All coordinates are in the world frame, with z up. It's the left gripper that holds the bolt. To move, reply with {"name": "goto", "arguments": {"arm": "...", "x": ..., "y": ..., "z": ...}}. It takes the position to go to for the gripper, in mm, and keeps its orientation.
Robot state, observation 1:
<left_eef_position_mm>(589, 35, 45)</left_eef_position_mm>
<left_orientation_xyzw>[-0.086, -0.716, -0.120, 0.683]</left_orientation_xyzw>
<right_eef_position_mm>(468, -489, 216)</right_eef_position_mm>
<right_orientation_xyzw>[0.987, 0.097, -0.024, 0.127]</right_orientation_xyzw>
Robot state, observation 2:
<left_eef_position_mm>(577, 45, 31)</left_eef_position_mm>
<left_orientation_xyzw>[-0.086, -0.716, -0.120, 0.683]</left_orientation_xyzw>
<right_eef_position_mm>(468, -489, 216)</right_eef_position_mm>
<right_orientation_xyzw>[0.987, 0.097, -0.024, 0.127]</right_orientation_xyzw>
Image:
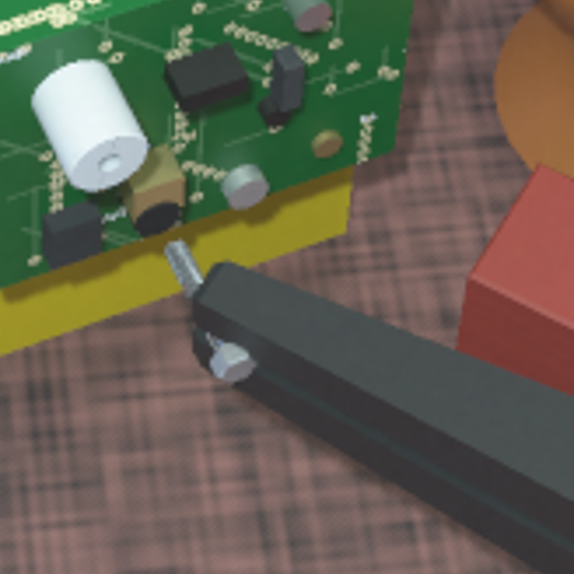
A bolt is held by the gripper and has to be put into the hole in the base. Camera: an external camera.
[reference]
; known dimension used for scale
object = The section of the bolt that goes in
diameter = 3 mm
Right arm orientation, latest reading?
[0.987, 0.097, -0.024, 0.127]
